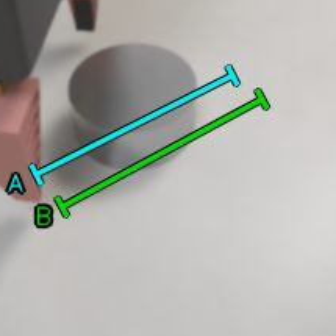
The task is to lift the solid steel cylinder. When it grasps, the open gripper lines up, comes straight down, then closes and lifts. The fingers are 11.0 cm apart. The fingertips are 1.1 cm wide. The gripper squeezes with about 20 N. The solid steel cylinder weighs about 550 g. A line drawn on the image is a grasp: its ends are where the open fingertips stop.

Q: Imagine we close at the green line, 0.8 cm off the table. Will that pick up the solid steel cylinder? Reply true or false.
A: false
